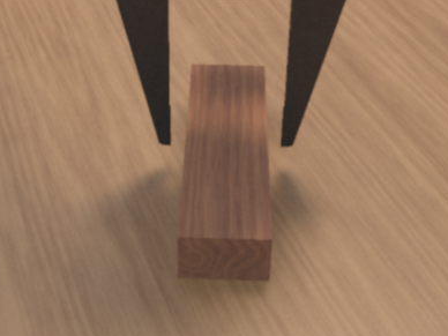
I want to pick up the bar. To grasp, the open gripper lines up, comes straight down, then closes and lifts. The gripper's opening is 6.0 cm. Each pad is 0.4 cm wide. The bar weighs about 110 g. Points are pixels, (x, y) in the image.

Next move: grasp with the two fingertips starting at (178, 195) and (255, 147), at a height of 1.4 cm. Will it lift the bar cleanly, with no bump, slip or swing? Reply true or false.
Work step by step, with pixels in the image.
Way in: a finger hits the bar at (254, 129).
Answer: false
